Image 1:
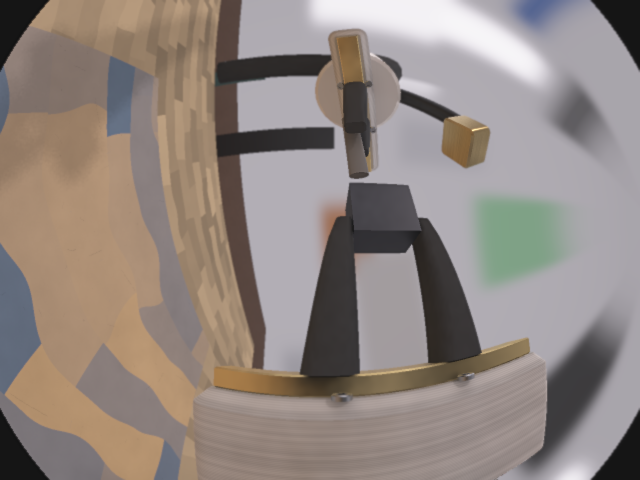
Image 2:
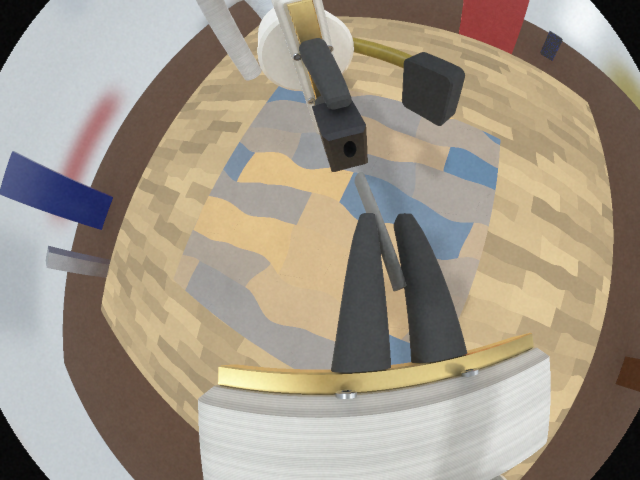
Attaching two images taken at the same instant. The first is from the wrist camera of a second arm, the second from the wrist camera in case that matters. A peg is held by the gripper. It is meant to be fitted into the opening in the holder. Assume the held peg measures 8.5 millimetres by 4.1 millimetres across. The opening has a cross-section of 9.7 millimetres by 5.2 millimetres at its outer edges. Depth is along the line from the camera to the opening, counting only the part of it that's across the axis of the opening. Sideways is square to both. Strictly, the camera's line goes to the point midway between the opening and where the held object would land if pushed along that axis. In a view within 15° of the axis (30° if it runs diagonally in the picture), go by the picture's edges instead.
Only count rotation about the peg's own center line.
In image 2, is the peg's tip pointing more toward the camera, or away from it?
Away

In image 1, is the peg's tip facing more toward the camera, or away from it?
Toward

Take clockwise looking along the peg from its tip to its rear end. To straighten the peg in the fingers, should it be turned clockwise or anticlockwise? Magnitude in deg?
1 degree clockwise
